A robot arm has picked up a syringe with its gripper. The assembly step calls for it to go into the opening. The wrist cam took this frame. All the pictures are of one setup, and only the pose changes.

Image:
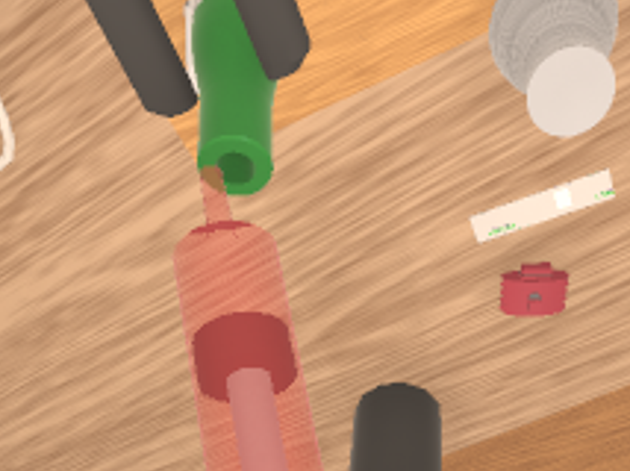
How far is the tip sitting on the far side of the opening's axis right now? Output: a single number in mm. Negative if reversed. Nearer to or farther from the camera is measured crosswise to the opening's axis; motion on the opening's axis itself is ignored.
-1.2

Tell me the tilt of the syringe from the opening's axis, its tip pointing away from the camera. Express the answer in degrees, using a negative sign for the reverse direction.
-6

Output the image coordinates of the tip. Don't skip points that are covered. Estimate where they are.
(210, 173)

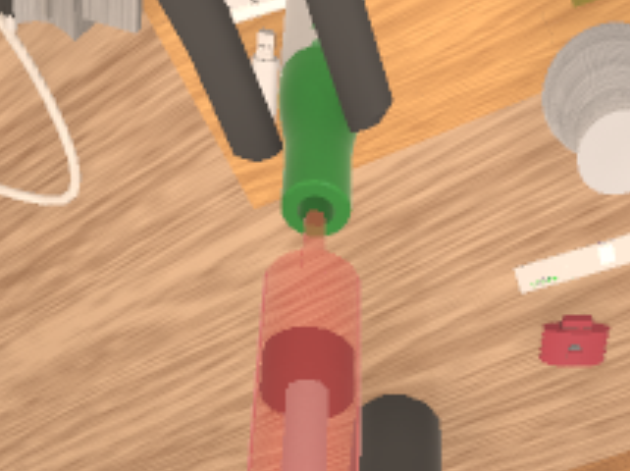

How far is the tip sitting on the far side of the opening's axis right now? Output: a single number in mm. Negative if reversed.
0.0

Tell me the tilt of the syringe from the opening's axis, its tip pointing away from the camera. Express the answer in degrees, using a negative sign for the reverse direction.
0

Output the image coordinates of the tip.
(315, 218)

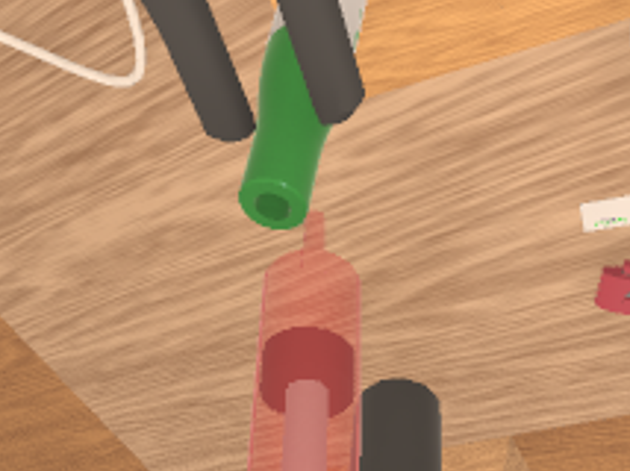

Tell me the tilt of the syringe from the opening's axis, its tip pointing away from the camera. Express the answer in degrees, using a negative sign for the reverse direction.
9

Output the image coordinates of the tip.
(315, 218)

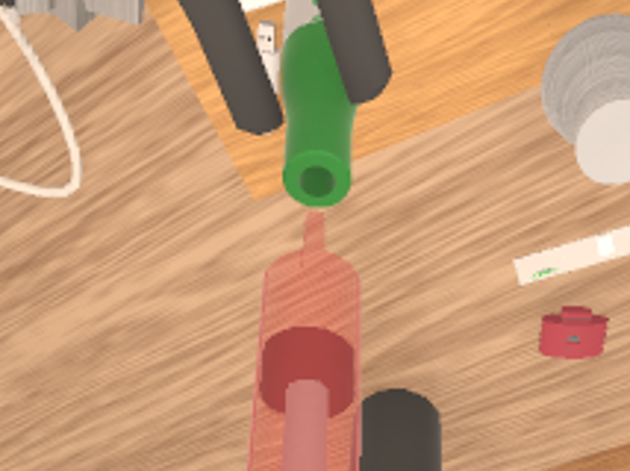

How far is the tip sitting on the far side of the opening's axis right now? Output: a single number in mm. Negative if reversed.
0.4

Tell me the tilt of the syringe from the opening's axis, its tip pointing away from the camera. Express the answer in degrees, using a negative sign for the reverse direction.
0

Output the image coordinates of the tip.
(315, 218)

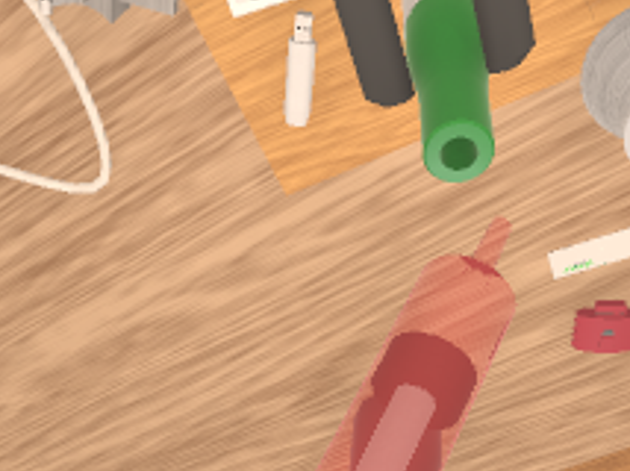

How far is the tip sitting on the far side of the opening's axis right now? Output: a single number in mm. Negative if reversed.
4.7

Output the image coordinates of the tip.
(501, 224)
